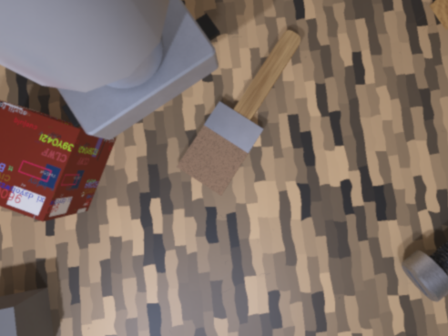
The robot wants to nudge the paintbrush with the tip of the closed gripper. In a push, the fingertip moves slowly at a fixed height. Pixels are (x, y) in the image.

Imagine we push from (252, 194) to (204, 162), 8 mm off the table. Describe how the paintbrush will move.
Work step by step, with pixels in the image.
In the image, it goes mostly left.
The center of mass is at (238, 120).
The push's line passes below the center of mass.
Pushing left, below the center of mass, turns it clockwise.
Answer: It slides, and turns clockwise by about 20° (seen from above).
